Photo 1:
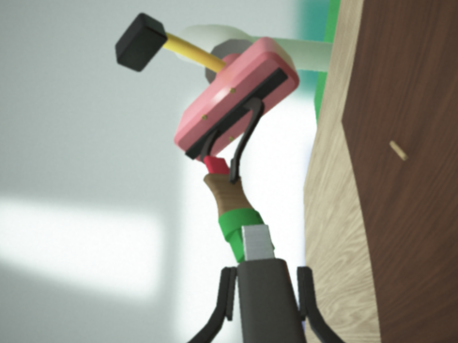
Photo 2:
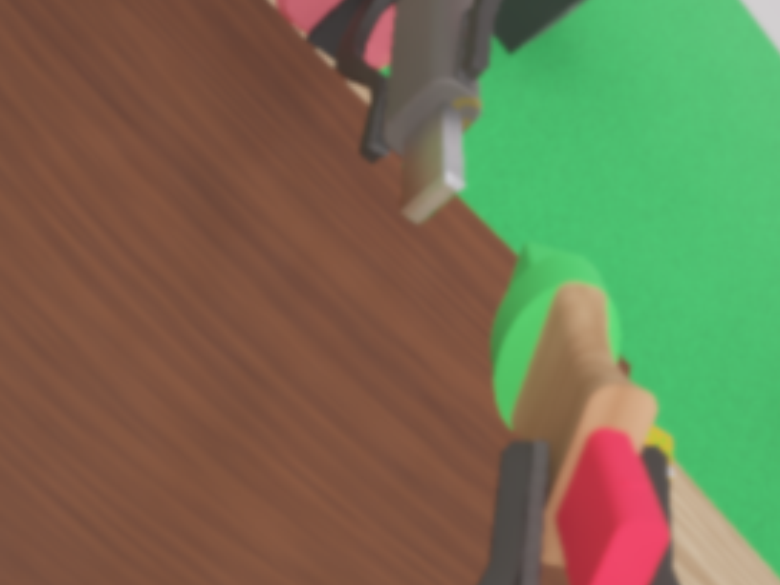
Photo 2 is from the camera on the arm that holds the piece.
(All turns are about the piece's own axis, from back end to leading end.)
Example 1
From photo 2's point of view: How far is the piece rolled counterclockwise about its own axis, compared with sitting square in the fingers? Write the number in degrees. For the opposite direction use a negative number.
-18
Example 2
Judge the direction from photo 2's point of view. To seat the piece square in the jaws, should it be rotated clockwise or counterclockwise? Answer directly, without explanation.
Counterclockwise
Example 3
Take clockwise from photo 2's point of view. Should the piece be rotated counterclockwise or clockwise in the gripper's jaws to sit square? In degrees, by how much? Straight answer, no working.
Counterclockwise, 18°
